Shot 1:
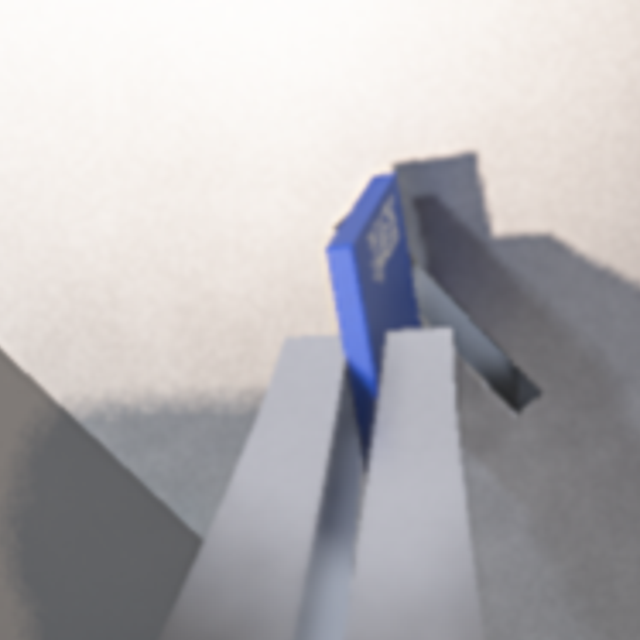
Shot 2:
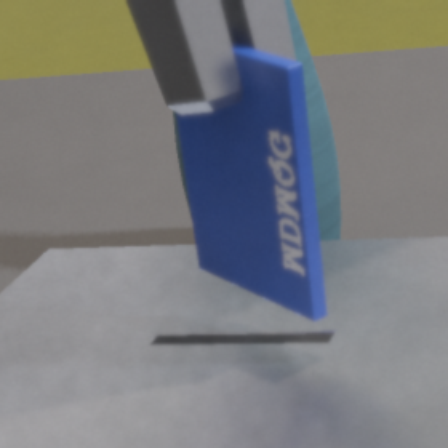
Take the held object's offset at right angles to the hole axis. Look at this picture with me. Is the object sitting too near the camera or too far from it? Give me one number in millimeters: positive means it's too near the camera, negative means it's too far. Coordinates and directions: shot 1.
+2.5 mm

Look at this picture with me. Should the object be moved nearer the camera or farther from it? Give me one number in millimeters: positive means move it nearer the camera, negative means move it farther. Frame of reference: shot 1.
-2.5 mm

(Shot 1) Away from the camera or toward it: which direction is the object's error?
Toward the camera.

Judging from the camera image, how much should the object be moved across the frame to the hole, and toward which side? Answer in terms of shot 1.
3.3 mm toward the right

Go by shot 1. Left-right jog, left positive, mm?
-3.3 mm

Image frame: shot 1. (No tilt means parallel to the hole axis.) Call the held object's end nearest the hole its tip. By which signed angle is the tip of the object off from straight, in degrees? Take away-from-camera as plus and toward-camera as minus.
+4°

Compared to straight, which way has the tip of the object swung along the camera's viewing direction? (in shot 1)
Away from the camera

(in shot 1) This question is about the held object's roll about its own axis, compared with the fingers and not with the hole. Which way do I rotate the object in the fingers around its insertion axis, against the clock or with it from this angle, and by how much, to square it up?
With the clock, 5°

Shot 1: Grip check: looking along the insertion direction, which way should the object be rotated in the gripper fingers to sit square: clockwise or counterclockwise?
Clockwise

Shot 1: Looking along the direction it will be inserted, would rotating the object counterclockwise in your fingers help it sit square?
No

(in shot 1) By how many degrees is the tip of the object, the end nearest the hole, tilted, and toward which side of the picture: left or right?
2° to the right

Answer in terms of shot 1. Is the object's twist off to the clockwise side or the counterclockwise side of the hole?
clockwise

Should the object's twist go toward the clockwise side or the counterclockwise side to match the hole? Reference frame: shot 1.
counterclockwise

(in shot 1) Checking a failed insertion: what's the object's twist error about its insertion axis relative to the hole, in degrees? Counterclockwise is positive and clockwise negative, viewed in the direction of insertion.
-34°
